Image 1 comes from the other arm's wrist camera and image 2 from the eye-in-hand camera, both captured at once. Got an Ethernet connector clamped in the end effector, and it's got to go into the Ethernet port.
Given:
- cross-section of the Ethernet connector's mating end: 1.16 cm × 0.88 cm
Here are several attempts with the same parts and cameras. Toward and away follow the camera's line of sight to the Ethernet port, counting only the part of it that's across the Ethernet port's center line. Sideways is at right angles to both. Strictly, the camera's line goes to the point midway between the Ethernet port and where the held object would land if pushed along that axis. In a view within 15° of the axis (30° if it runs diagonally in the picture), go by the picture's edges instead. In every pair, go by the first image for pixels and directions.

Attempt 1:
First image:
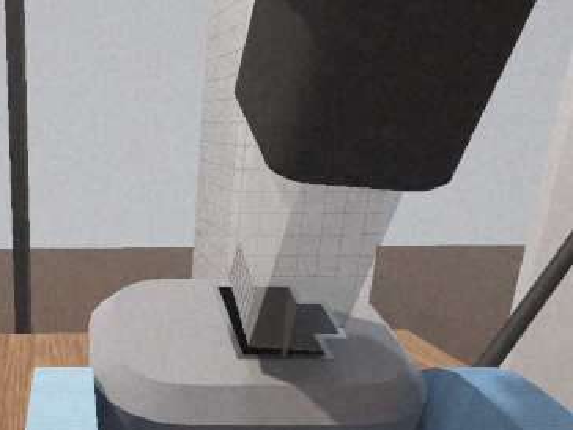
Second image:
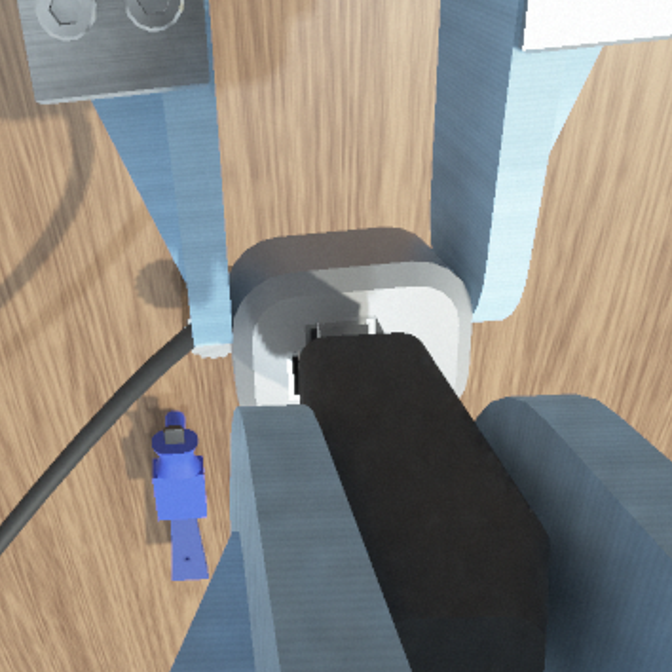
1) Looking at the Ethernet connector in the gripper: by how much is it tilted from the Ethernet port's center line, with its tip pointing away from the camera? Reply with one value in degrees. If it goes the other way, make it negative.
4.8
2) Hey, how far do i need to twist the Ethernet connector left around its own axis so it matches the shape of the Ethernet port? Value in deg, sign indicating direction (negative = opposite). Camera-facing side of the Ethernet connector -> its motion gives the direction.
-0.4
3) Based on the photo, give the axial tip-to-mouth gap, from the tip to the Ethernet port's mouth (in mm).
2.3 mm

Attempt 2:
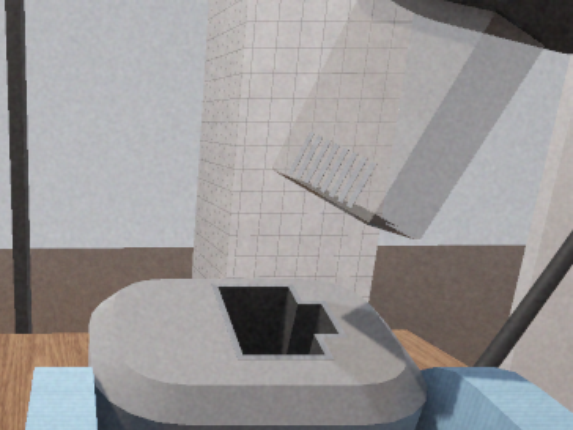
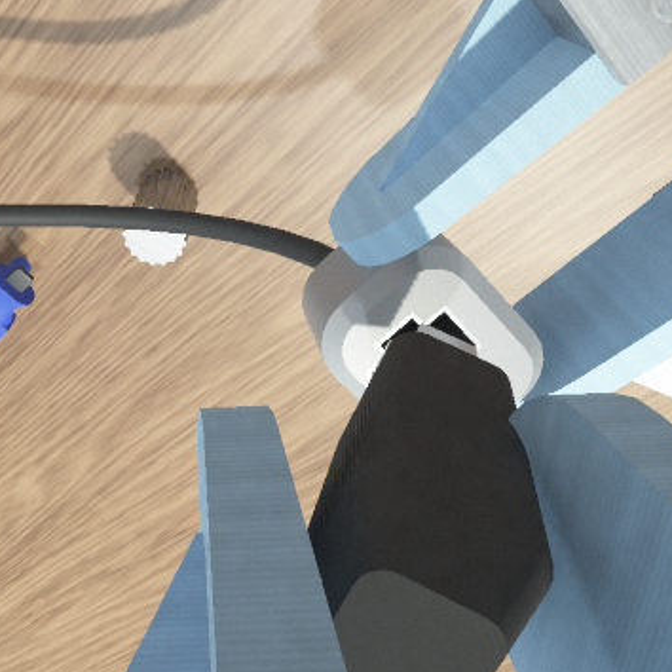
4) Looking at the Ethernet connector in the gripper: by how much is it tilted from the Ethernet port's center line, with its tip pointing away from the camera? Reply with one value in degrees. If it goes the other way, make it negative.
-13.9
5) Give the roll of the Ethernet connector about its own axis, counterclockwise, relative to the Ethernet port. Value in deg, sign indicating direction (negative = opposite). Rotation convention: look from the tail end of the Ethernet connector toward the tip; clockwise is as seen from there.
24.1
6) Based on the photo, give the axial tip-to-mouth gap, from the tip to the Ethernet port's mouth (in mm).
10.6 mm

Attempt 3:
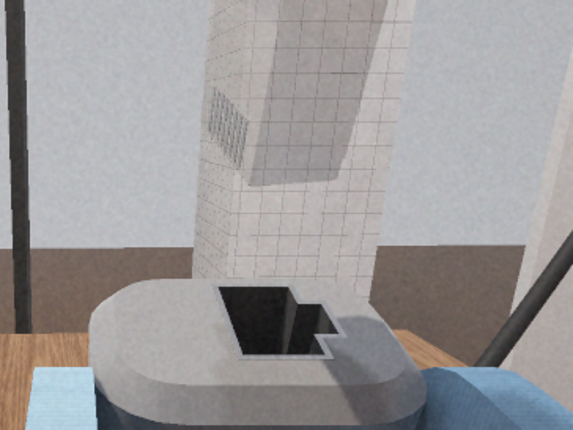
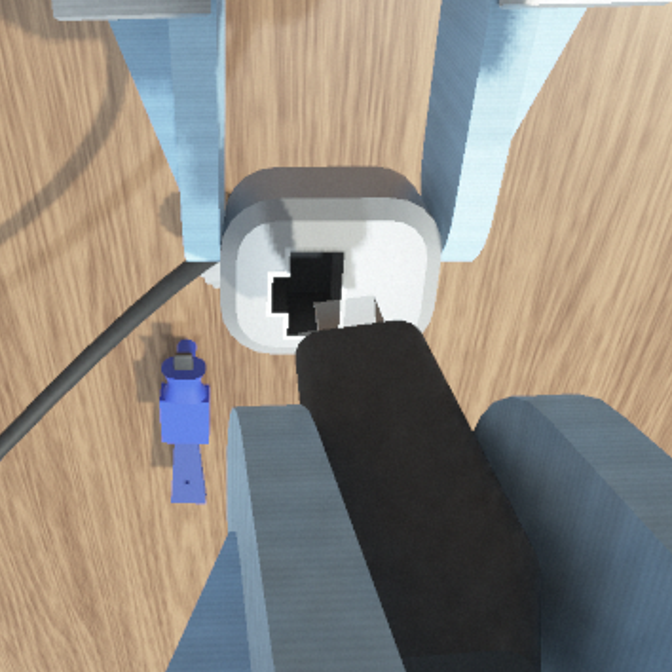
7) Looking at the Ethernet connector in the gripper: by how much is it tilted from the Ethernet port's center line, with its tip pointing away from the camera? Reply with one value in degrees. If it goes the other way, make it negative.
5.1
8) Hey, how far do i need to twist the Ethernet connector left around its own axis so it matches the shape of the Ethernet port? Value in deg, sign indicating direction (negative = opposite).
9.1
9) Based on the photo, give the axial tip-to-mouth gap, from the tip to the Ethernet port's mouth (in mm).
15.0 mm

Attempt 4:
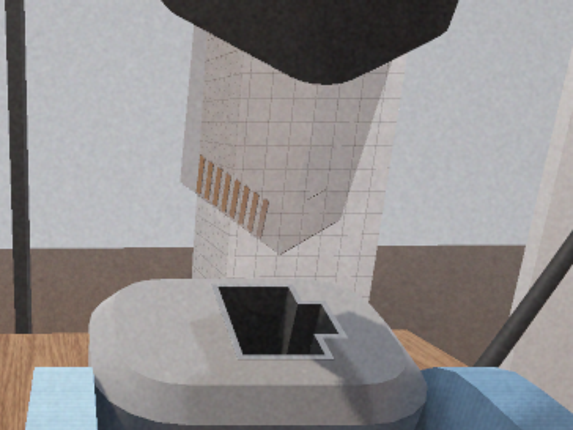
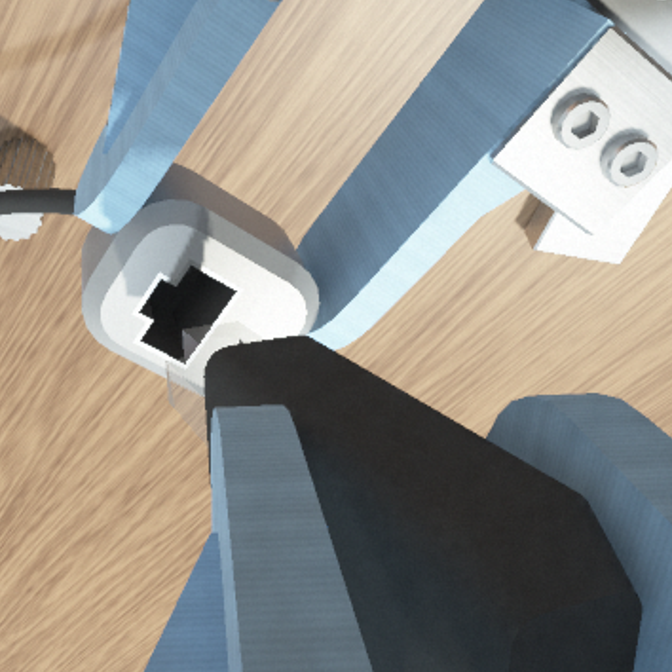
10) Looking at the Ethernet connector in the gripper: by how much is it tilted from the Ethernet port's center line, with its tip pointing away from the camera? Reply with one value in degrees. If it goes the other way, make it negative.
16.6
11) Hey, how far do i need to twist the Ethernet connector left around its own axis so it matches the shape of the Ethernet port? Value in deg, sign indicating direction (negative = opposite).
34.4
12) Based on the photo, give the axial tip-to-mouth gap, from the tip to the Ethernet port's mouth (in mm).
10.6 mm

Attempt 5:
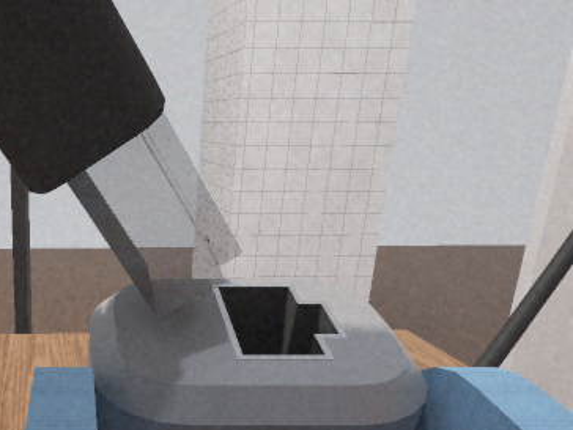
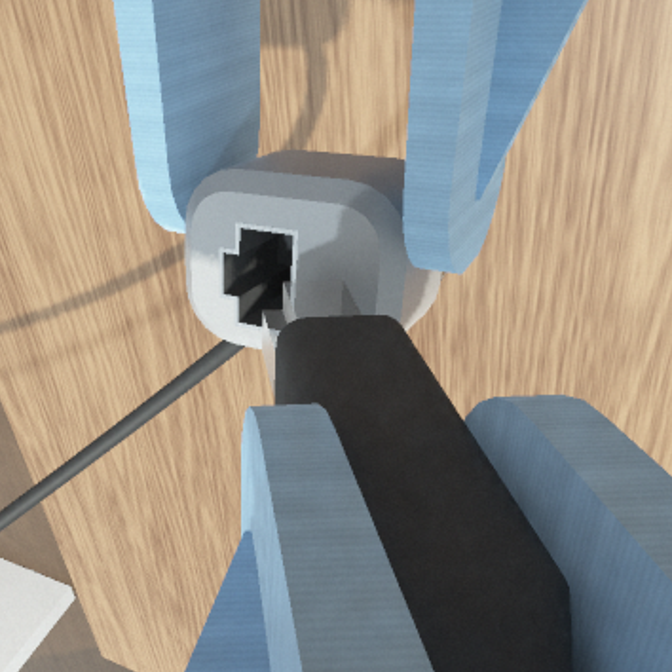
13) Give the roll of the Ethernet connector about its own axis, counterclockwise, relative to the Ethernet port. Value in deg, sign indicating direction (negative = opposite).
0.0
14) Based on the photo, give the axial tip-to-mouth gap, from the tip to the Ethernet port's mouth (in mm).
2.6 mm

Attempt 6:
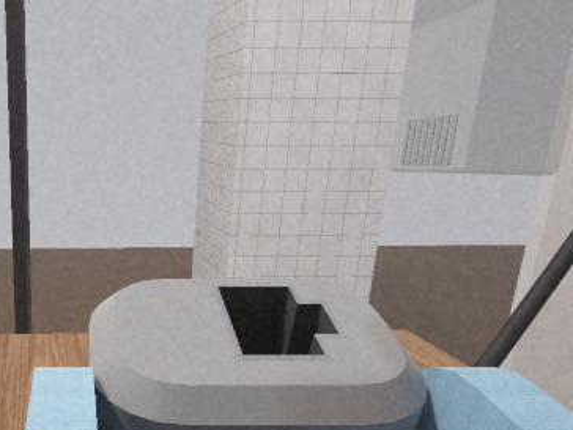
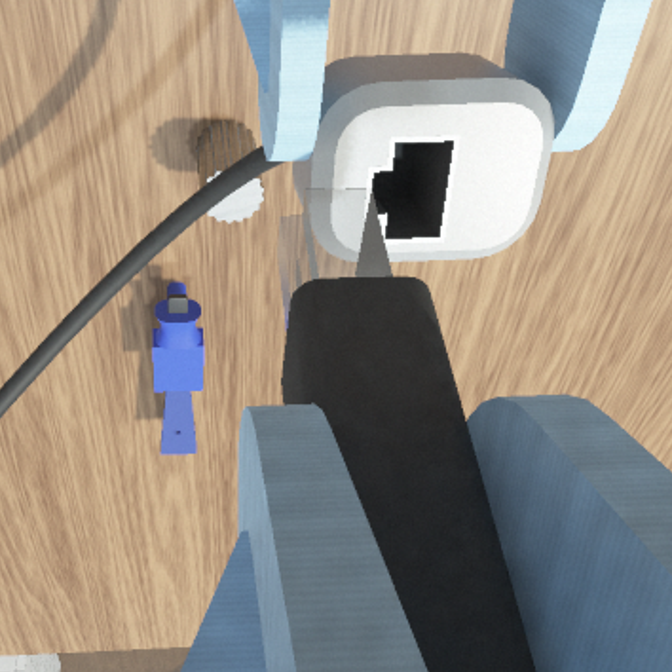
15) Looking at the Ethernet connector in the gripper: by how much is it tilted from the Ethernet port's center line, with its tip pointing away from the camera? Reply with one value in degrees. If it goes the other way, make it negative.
-17.7
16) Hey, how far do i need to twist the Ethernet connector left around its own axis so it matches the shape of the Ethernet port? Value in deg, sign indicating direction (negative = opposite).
0.0
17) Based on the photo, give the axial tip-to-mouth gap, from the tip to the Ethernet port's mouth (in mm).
13.6 mm
